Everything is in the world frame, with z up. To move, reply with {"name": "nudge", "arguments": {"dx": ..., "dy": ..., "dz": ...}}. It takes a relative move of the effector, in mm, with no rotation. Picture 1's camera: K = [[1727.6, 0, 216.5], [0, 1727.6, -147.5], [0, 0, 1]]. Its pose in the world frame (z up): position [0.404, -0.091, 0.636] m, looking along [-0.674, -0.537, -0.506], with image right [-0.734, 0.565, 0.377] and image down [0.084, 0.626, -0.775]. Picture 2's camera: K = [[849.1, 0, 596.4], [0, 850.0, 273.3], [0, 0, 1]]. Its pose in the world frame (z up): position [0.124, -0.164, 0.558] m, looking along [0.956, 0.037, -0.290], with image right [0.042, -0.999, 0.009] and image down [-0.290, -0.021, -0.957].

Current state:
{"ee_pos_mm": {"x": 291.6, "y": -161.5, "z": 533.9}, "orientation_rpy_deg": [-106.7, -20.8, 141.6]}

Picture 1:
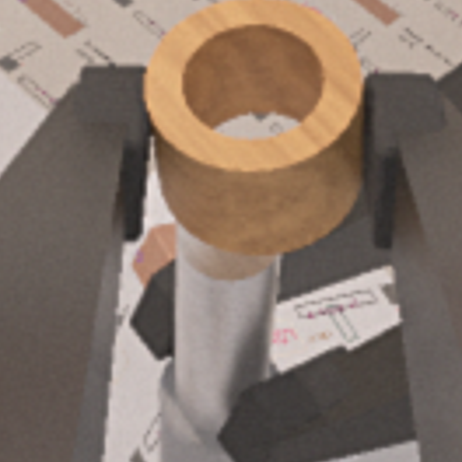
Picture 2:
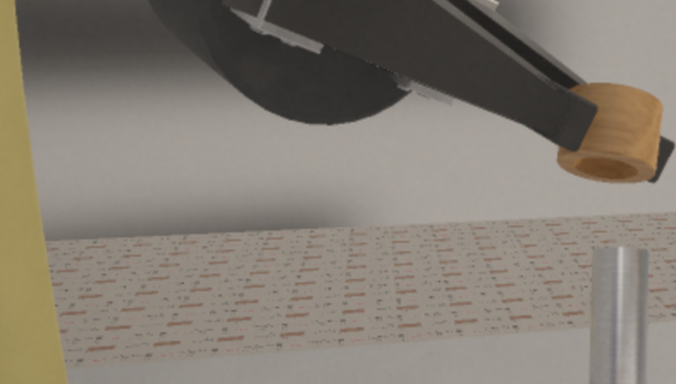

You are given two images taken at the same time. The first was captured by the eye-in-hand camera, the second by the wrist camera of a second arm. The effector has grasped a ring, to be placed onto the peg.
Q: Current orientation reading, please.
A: [-106.7, -20.8, 141.6]
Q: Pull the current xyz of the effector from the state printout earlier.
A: {"x": 291.6, "y": -161.5, "z": 533.9}
